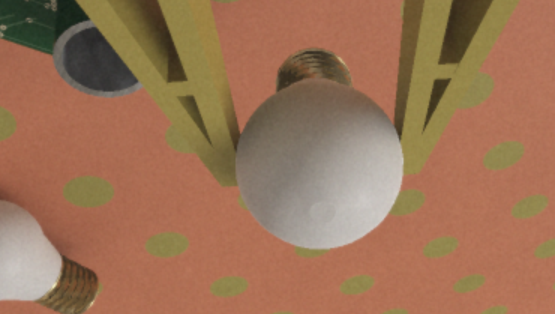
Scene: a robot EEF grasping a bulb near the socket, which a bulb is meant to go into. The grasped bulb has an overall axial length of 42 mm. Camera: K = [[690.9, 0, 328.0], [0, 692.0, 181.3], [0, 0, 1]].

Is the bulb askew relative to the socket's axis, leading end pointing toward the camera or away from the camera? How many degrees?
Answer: away, 18°
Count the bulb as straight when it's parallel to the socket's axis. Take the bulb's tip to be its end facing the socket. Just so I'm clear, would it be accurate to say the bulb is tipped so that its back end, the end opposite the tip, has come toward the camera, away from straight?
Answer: Yes
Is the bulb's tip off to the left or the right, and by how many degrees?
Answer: The right, 9°
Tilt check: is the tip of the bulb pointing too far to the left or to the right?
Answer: right
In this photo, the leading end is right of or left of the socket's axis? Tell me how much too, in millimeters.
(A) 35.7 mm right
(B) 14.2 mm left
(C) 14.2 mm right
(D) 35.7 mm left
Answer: A
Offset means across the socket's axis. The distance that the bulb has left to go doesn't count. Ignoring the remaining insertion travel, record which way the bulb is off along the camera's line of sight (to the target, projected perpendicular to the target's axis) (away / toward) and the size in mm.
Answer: Away, 5.7 mm
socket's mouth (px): (106, 60)
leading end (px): (313, 81)
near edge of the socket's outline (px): (96, 26)
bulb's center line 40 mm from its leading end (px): (322, 205)
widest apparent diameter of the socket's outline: 87 px
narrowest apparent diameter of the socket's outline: 64 px
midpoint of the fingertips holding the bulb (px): (319, 166)
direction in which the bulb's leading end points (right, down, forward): [-0.05, -0.54, 0.84]
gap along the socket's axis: 5.9 mm
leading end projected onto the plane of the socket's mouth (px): (307, 60)
